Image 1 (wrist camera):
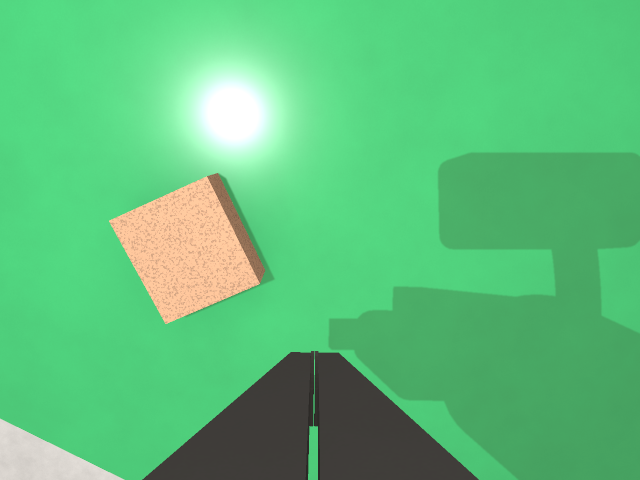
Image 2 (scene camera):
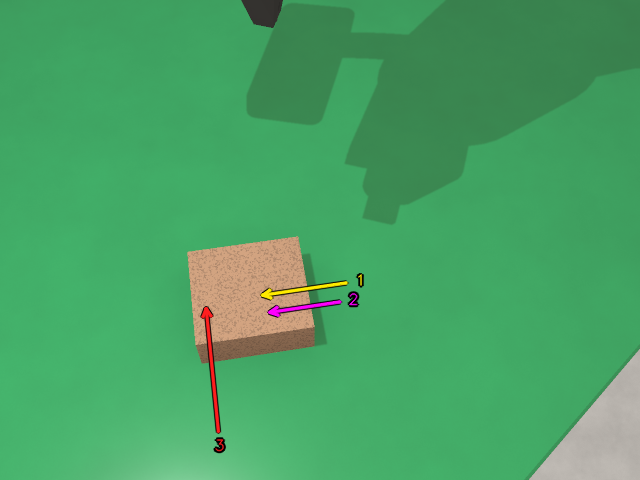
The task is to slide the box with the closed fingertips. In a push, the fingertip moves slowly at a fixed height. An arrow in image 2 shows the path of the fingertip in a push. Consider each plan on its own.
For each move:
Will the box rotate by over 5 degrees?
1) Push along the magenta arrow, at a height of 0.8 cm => Yes
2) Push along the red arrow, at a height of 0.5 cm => Yes
